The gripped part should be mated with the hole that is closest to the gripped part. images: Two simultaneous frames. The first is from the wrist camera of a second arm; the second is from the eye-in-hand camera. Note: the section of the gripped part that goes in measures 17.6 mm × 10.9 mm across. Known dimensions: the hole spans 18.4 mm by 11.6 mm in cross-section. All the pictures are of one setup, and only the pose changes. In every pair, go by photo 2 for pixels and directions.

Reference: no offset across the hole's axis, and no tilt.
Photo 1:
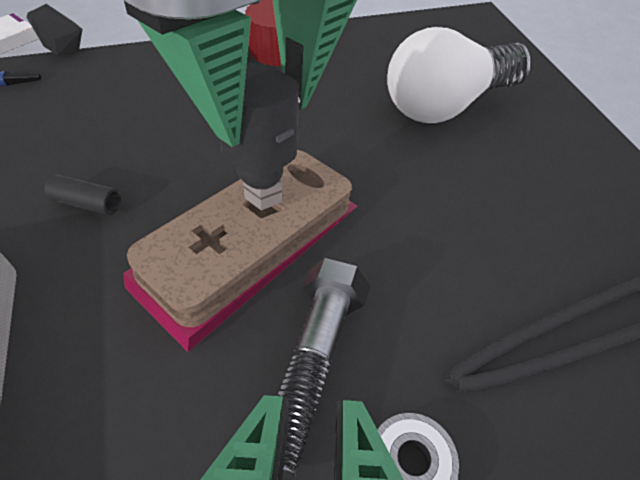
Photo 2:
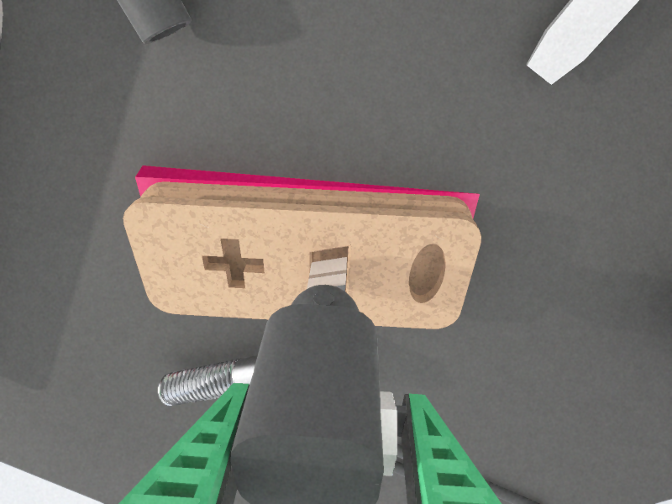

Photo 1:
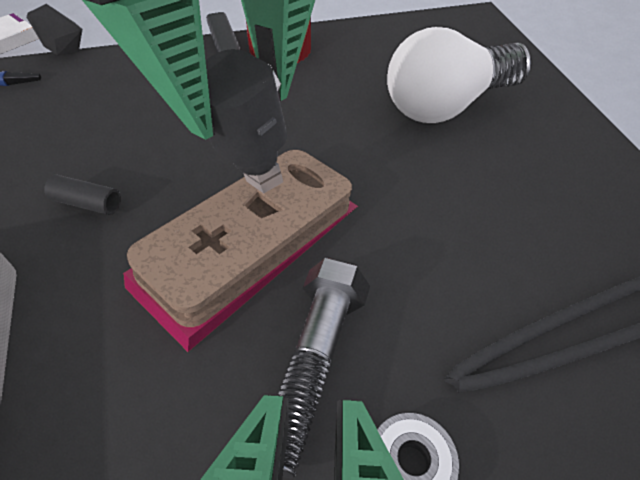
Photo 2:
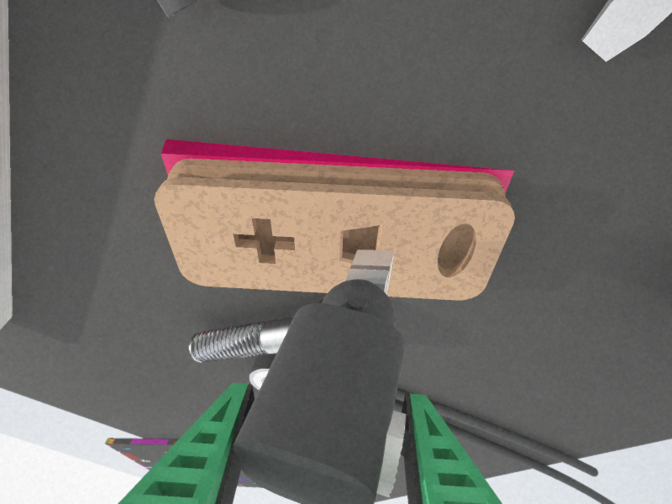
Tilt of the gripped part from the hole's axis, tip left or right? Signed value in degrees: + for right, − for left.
14

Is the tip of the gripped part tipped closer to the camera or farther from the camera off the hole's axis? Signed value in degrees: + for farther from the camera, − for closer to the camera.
1

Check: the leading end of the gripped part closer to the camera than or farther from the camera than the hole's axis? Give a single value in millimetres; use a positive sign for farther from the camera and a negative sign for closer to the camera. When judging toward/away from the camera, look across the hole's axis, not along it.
-3

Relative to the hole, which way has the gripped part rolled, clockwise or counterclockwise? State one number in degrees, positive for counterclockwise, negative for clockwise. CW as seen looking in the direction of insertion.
0
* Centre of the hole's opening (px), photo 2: (359, 247)
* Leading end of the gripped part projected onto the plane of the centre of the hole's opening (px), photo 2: (373, 241)
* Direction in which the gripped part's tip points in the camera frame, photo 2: [0.29, -0.66, 0.70]

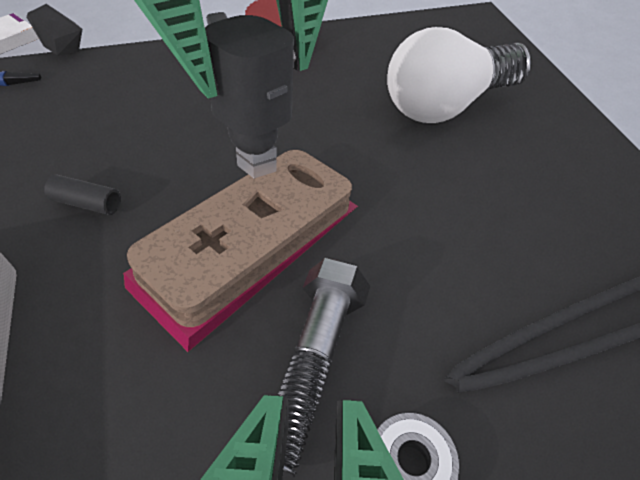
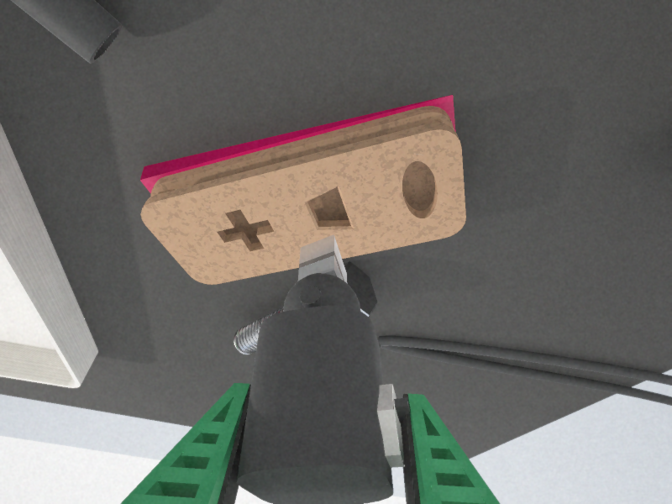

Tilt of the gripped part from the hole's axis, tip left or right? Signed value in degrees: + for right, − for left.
0

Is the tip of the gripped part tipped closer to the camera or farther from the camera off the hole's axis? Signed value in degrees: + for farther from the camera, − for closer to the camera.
0

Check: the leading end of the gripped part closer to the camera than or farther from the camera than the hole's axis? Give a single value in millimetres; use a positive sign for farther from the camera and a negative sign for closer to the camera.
-2

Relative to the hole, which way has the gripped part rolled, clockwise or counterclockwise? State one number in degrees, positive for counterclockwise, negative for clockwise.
-3
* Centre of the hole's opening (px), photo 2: (328, 212)
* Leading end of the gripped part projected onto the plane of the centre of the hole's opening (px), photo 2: (324, 208)
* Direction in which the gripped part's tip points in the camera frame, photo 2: [-0.01, -0.72, 0.69]
